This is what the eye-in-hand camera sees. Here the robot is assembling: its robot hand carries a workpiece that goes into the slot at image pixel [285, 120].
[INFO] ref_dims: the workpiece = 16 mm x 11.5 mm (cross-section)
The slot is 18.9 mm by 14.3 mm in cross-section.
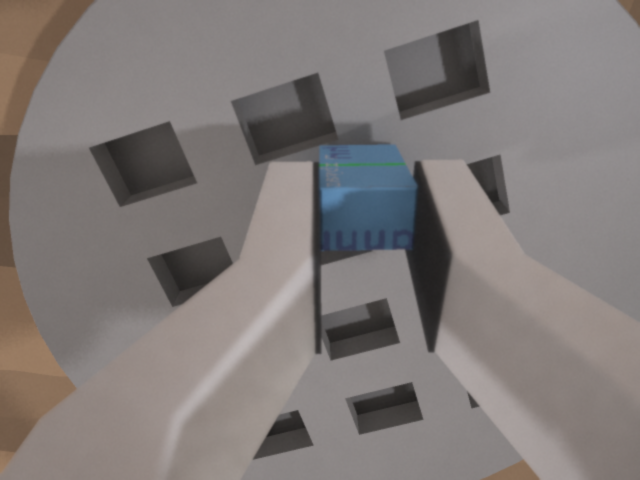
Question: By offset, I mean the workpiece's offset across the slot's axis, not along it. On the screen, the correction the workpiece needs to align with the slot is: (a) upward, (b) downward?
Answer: (a) upward
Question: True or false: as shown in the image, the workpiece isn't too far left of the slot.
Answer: True
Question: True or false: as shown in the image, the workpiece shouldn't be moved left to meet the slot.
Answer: False
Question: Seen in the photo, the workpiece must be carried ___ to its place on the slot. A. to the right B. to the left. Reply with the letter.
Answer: B
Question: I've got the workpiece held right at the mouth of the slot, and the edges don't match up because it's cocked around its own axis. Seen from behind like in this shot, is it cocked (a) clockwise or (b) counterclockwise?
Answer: a
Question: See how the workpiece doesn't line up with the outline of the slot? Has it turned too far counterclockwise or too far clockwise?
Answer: clockwise
